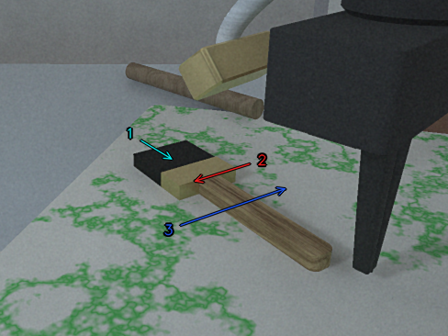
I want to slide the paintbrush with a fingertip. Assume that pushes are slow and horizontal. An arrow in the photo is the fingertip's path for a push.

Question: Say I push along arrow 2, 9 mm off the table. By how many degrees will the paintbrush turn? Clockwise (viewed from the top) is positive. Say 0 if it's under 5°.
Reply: -19
